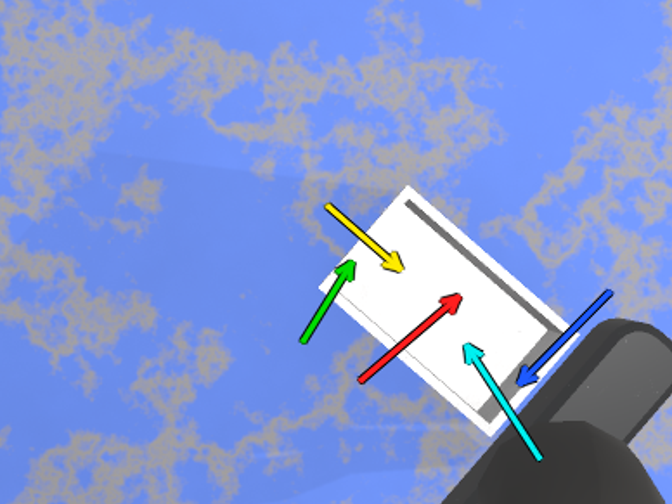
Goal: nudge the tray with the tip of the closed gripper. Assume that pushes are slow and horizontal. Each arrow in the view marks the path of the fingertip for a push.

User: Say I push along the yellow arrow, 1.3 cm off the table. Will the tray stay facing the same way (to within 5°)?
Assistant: Yes
